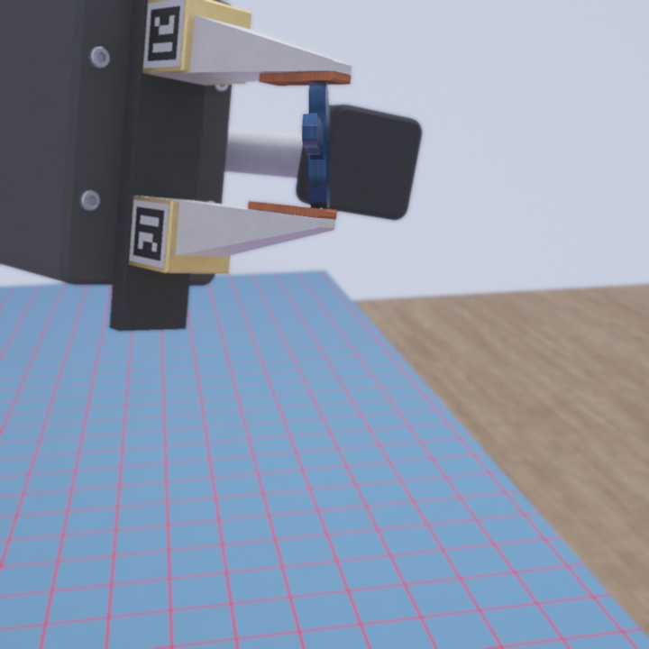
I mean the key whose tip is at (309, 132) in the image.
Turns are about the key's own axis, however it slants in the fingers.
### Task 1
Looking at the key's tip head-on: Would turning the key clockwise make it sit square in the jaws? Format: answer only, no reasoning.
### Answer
Yes
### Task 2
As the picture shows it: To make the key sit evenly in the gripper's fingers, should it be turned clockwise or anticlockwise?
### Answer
Clockwise
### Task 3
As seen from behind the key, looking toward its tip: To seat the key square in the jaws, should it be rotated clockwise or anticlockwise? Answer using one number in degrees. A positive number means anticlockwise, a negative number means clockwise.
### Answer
6
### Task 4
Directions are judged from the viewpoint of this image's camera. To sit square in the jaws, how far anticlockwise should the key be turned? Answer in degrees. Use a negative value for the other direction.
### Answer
-6
